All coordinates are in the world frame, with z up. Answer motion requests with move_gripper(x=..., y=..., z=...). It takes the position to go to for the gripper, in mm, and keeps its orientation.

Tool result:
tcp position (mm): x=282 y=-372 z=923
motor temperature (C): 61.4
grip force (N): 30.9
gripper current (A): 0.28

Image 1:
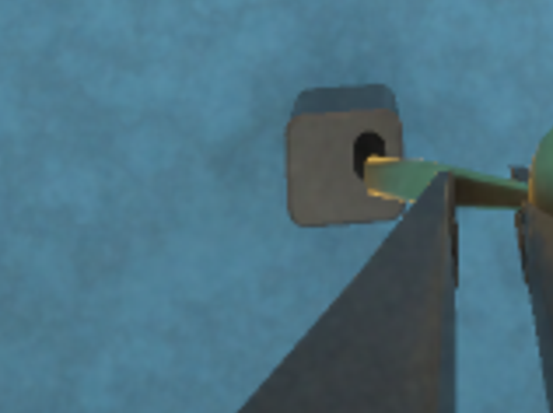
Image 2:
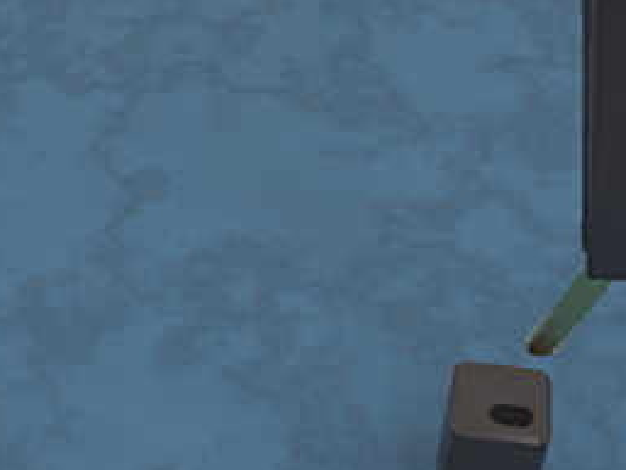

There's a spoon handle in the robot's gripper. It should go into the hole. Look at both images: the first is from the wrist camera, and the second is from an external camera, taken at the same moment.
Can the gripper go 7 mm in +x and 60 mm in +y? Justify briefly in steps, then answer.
Now at x=282 y=-372 z=923
Move by x=7 y=60 z=0
x: 282 + 7 = 289
y: -372 + 60 = -312
z: 923 + 0 = 923
So: move_gripper(x=289, y=-312, z=923)
